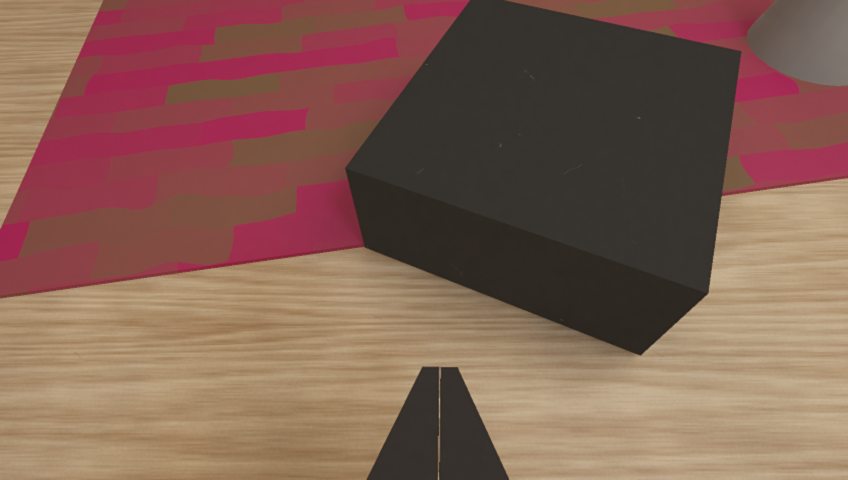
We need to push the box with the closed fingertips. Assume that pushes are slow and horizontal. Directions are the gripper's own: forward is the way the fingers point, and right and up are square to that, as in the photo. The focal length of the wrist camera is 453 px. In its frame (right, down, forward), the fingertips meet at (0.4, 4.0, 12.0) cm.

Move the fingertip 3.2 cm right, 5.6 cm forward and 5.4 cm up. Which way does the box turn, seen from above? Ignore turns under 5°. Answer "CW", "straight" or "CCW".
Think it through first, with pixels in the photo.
The push goes from (439, 389) to (532, 170).
In the photo, it goes mostly up.
The center of mass is at (547, 152). Projected to the push's height, it's at (557, 116).
The push's line passes through the center of mass.
Pushing up, through the center of mass, slides it with almost no turn.
Answer: straight
